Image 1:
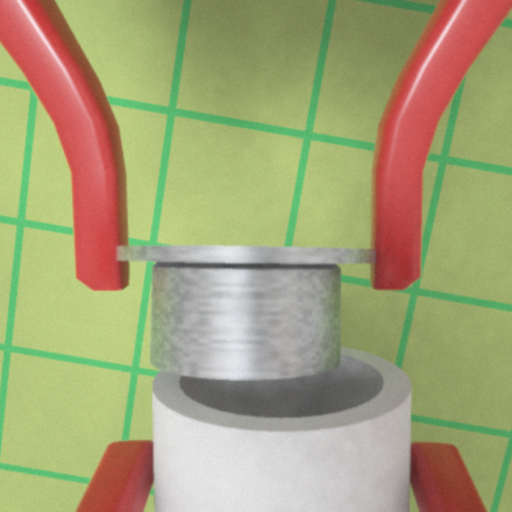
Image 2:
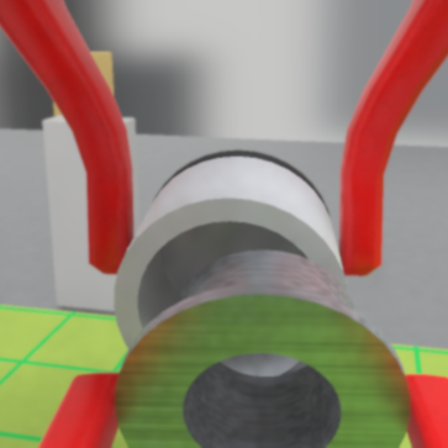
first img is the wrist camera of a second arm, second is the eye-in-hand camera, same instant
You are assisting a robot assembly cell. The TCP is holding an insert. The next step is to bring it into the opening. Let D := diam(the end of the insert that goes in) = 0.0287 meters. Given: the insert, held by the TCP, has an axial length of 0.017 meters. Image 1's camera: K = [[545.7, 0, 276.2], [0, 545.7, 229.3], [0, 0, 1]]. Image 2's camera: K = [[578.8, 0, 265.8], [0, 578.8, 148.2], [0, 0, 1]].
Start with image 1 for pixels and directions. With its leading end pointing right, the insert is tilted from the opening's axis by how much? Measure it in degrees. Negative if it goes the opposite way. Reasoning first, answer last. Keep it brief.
Leading end at (246, 358)
10 mm back along its center line: (247, 293)
If it were straight, that would be at (245, 294)
The difference has a component of 1.1 px right
At about 6.56 px/mm, that's 1.1 / 6.56 = 0.2 mm
Its back end leans asin(0.2 / 10) = 1° that way, so its leading end points left
Answer: -1

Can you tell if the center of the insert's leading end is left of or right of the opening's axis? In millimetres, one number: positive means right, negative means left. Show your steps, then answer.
Leading end at (246, 358), opening at (281, 376)
Gap along the axis ≈ 1.9 mm
Pushed straight in, it lands at (246, 371)
Its miss has a component of 35.2 px left
Scale that way ≈ 6.63 px/mm
Offset = 35.2 / 6.63 = 5.3 mm
Answer: -5.3

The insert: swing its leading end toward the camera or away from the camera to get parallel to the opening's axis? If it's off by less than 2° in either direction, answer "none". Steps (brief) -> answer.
If it were straight, the insert would be seen about 73° from end-on
It's seen about 80° from end-on
Its back end leans 80 - 73 = 7° away from the camera, so its leading end points toward the camera
Answer: away

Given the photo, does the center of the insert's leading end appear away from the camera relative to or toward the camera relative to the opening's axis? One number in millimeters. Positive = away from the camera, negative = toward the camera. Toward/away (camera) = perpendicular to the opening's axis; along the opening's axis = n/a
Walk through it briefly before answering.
Image 1: leading end at (246, 358), opening at (281, 376)
Image 2: leading end at (264, 326), opening at (231, 307)
Let g be the gap along the axis, d the offset away from image 1's camera, and s the offset to the right in image 1
s ≈ -5.3 mm
In image 1 it looks 2.5 mm out along the axis: 0.94 g + 0.33 d + 0.01 s = 2.5
In image 2 it looks 2.3 mm out along the axis: 0.53 g + 0.83 d + 0.14 s = 2.3
Solving: g = 1.8 mm, d = 2.5 mm
Answer: +2.5
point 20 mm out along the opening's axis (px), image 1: (281, 242)
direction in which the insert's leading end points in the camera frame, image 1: [-0.01, 1.00, -0.05]
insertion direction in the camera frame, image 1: [0.00, 1.00, 0.07]
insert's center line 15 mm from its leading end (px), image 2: (262, 403)
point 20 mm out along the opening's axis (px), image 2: (220, 394)
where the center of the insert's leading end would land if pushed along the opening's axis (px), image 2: (264, 319)

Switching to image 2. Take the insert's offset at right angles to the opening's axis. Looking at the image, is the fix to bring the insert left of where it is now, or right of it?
The fix is to bring it left.

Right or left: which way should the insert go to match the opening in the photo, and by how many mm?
Left, 5.5 mm
